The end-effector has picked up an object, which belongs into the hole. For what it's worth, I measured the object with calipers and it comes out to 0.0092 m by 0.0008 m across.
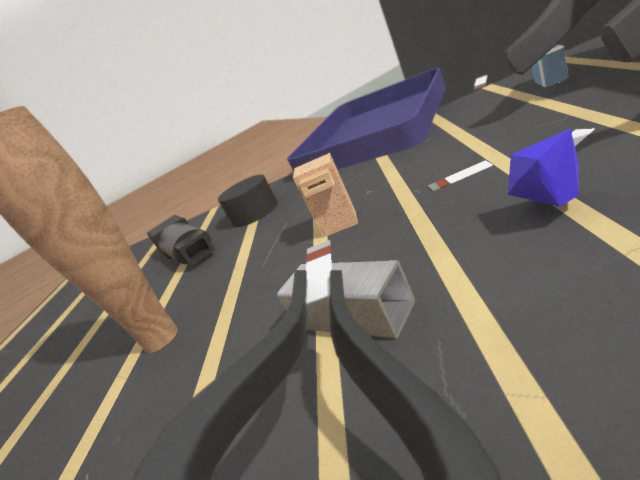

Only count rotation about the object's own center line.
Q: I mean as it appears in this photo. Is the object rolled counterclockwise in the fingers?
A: yes
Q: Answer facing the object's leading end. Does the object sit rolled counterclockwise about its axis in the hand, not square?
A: no
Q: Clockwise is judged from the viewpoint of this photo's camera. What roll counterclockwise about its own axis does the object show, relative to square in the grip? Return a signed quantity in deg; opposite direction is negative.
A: 24
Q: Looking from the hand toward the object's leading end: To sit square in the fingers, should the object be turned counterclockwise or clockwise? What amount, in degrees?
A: 24° clockwise
